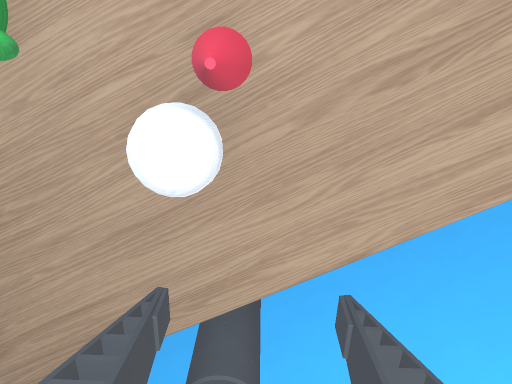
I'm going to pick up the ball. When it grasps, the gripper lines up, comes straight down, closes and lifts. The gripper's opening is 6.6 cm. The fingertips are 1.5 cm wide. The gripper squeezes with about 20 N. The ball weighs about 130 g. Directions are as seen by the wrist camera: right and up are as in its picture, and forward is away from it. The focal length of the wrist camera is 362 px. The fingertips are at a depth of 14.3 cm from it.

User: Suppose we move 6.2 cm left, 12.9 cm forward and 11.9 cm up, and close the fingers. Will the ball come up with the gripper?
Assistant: No.
